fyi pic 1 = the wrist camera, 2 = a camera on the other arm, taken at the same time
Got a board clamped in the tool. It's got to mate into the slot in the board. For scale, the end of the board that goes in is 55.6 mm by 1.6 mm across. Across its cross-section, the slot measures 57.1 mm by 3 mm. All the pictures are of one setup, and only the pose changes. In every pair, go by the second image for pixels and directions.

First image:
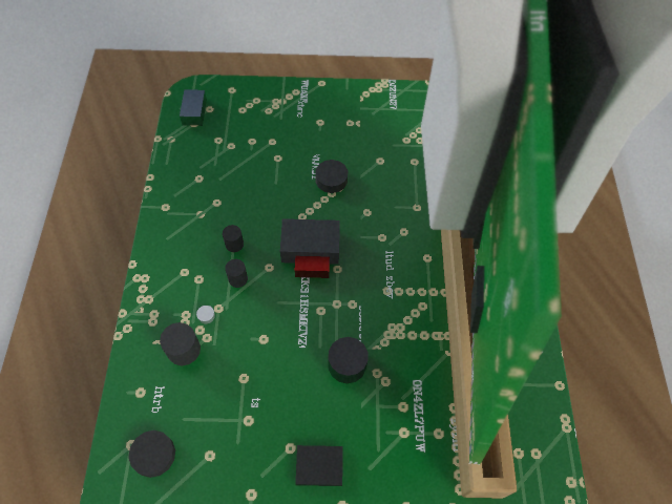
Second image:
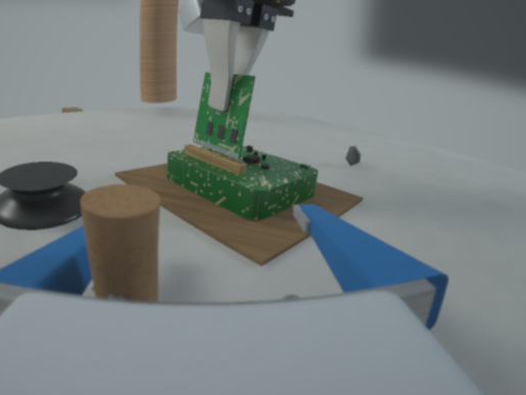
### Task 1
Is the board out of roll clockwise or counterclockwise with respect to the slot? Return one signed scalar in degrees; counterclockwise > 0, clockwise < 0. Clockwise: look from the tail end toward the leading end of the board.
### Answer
-7

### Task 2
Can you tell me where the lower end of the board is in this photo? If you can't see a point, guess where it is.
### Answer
(214, 150)

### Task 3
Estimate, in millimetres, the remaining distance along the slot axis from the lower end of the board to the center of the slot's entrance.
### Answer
2.4 mm

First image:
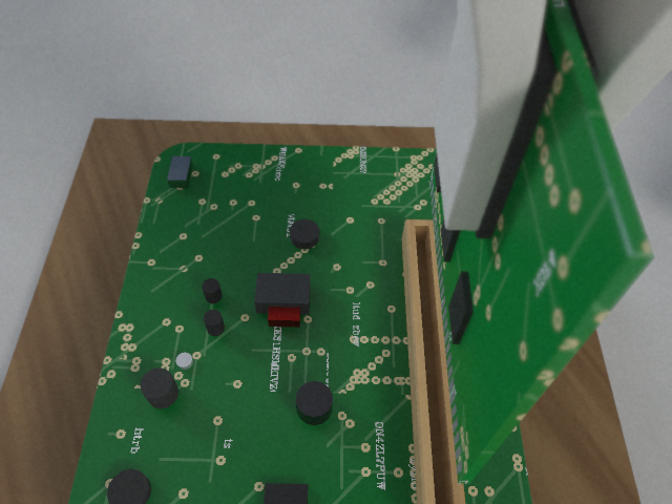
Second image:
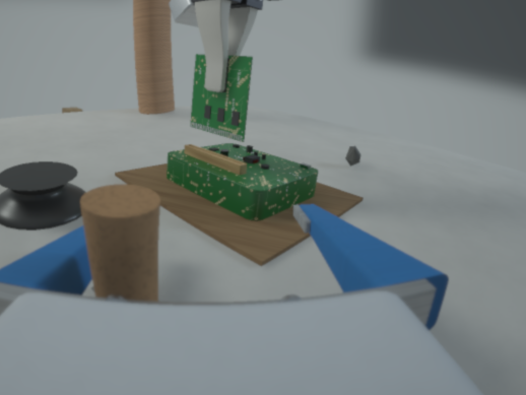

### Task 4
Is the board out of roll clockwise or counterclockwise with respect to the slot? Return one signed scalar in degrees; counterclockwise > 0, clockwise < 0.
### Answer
0

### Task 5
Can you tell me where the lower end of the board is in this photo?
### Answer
(214, 133)

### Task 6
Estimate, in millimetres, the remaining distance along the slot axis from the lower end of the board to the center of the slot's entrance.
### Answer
14.9 mm
